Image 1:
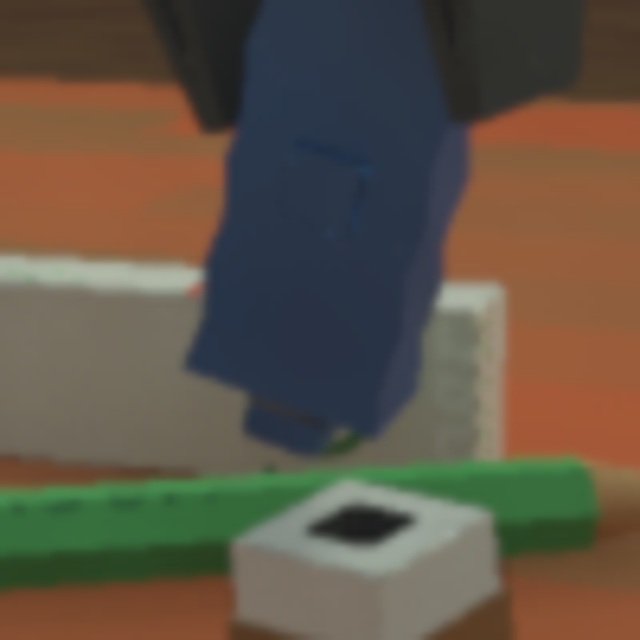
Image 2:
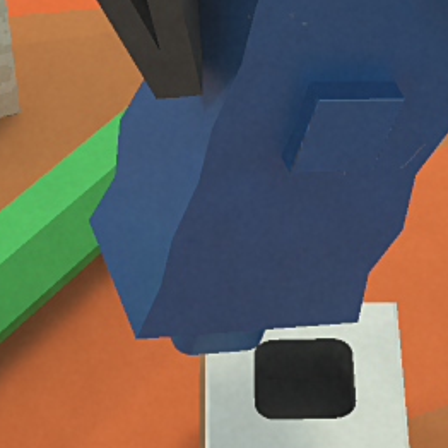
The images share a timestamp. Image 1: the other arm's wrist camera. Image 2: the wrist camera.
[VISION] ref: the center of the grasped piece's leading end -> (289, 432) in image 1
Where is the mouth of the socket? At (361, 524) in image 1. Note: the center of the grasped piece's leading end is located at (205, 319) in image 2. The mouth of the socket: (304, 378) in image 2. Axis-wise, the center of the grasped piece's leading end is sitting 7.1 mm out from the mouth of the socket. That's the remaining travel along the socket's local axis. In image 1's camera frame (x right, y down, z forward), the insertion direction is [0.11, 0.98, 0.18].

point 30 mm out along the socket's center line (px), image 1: (330, 204)
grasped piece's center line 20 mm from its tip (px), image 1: (332, 236)
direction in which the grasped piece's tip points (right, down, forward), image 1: [-0.16, 0.93, 0.33]
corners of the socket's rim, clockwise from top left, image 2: (253, 340), (351, 337), (357, 417), (254, 420)
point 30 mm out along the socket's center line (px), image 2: (306, 120)
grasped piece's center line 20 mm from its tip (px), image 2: (277, 136)
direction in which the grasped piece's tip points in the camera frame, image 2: [-0.31, 0.68, 0.67]
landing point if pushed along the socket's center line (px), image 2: (208, 373)
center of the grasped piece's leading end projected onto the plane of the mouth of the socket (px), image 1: (297, 505)
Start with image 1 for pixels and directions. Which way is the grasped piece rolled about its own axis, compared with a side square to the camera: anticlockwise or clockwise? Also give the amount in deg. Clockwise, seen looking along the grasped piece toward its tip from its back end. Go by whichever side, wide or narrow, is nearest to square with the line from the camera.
Can't tell exactly from this view: somewhere between 31 degrees clockwise and 5 degrees anticlockwise. I'd look again from closer, or from another side.
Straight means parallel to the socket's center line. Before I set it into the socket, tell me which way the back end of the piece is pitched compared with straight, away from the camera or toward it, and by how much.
Toward the camera by 8°
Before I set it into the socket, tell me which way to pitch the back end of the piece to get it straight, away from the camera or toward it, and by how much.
Away from the camera by 8°
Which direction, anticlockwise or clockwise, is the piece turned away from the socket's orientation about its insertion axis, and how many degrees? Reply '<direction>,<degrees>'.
anticlockwise,19
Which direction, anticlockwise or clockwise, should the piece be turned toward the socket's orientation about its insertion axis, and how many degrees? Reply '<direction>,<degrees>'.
clockwise,19
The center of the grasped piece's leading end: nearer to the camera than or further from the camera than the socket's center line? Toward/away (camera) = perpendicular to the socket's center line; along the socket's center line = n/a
further
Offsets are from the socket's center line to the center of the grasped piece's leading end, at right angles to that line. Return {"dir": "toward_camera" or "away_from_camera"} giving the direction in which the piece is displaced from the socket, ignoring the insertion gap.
{"dir": "away_from_camera"}
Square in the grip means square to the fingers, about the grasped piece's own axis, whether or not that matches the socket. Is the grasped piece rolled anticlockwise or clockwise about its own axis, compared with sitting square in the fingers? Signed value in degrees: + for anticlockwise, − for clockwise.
+20
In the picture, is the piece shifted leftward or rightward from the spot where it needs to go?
It's shifted leftward.
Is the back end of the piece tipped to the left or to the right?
right
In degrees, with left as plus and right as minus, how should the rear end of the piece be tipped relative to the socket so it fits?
+16°
